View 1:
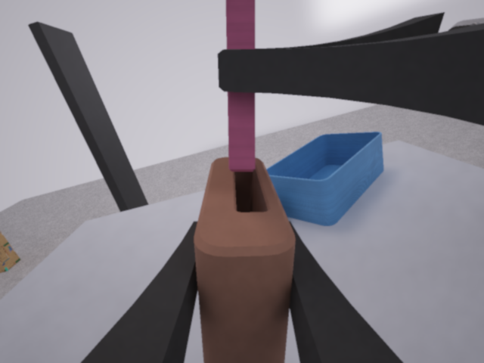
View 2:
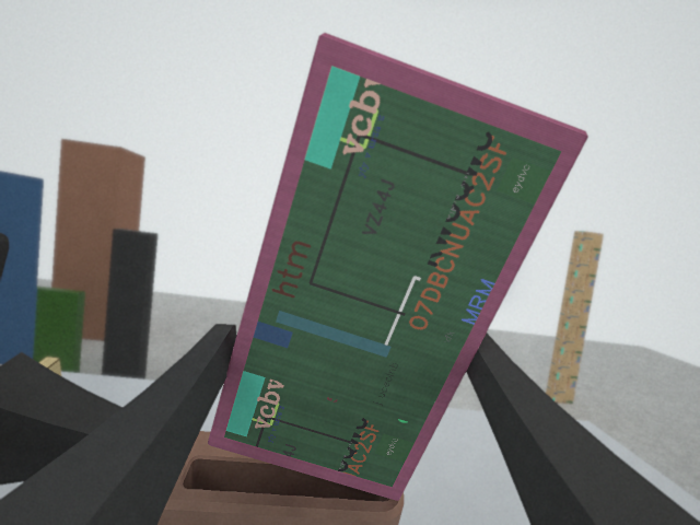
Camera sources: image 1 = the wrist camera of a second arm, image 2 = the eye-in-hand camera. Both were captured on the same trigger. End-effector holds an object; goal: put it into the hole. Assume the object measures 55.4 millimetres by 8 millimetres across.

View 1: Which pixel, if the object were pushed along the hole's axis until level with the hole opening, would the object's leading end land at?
(244,174)
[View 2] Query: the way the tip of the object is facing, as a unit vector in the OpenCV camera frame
[-0.32, 0.90, 0.30]
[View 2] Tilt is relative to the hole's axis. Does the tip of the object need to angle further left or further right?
Further right
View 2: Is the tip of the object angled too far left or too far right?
Too far left
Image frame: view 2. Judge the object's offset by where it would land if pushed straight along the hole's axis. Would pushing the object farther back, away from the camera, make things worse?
Yes
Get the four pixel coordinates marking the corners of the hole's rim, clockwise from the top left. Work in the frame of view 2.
(193,456), (385,470), (389,499), (180,486)
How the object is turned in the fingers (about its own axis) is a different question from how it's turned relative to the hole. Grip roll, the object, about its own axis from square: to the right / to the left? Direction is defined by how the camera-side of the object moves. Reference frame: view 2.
Left
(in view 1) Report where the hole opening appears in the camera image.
(246,177)
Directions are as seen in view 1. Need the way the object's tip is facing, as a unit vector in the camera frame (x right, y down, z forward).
[0.01, 0.98, 0.18]
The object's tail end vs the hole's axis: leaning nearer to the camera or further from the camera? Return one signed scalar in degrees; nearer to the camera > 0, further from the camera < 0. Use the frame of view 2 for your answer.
0
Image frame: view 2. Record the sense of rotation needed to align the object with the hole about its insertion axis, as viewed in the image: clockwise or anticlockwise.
anticlockwise
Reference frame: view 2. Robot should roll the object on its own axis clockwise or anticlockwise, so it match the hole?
anticlockwise
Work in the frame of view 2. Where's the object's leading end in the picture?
(306,463)
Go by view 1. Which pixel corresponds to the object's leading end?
(244,162)
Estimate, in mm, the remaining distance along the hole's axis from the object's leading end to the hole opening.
5 mm
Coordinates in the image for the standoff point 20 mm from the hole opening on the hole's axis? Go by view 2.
(296,422)
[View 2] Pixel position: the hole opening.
(289,477)
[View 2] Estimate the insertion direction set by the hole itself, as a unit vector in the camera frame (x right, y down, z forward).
[-0.14, 0.93, 0.33]
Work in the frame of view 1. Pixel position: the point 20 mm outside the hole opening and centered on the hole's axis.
(247,127)
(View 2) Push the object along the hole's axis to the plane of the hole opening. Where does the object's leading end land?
(304,477)
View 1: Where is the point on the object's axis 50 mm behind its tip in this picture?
(243,28)
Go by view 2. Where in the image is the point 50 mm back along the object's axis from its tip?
(365,312)
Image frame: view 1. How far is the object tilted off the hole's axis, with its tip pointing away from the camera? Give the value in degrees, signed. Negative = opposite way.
-11
